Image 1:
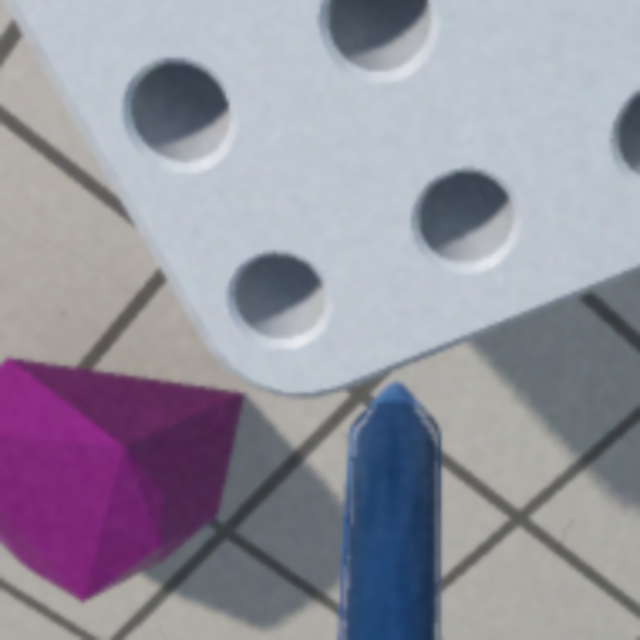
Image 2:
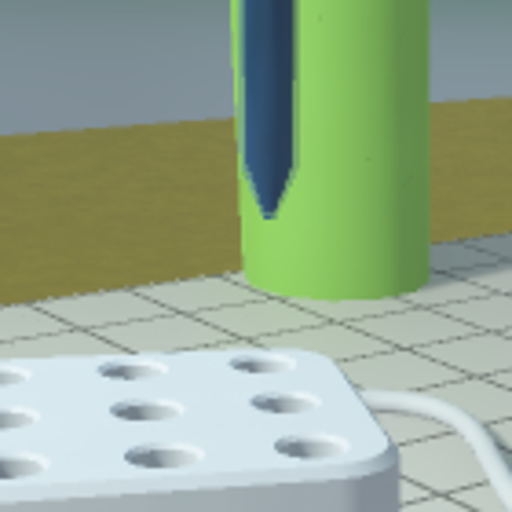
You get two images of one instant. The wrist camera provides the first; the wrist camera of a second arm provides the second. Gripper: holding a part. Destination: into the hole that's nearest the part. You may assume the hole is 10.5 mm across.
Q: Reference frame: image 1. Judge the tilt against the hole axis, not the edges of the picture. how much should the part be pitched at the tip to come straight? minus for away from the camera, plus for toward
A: -2.3°

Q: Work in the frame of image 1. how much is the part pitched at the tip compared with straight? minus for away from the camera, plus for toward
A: +2.3°

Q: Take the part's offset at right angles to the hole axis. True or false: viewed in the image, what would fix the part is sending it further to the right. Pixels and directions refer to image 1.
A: True

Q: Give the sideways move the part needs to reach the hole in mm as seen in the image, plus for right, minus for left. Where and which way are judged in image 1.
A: +7.4 mm
